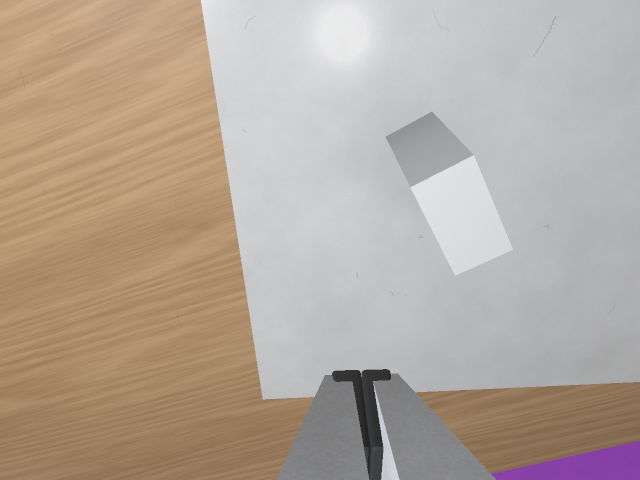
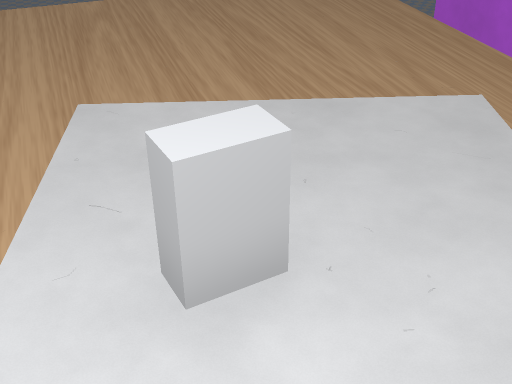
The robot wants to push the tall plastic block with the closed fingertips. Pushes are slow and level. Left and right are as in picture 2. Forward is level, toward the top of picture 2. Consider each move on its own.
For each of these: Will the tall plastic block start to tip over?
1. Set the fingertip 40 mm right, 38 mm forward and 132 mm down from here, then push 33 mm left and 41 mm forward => Yes
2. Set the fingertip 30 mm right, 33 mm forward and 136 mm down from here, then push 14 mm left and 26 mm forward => Yes
